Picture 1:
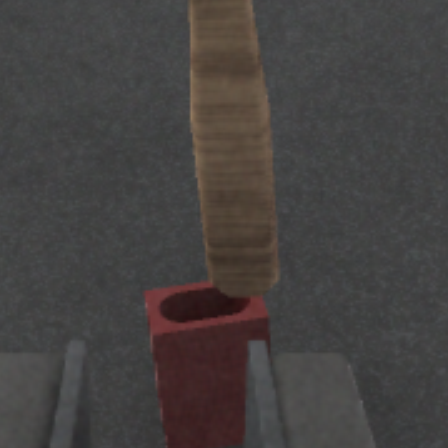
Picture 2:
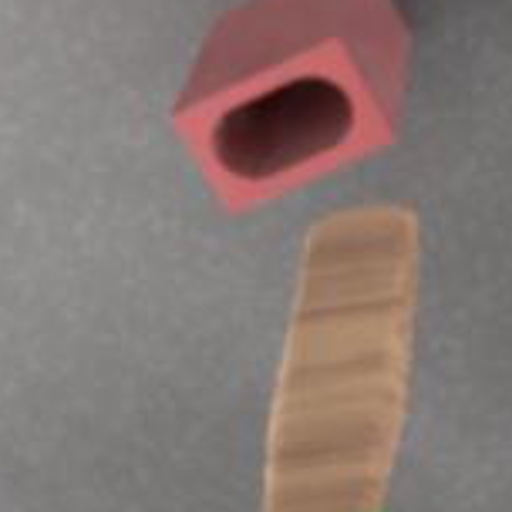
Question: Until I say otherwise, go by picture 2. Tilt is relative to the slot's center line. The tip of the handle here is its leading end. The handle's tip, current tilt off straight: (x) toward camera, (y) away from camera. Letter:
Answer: x

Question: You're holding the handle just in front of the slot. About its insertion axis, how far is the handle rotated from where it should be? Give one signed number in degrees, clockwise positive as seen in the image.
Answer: +15.4°

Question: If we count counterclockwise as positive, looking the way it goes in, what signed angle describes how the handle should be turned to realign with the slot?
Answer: 15.4°

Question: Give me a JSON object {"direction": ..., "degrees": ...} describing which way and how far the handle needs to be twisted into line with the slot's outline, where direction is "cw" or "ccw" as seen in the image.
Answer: {"direction": "ccw", "degrees": 15.4}

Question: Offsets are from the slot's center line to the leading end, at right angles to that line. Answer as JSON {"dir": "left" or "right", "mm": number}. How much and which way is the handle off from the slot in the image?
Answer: {"dir": "right", "mm": 15}

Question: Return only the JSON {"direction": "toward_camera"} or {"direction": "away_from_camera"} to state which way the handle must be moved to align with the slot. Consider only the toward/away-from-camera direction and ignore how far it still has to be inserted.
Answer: {"direction": "toward_camera"}

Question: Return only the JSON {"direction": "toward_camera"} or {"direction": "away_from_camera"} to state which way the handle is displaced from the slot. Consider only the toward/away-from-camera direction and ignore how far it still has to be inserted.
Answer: {"direction": "away_from_camera"}
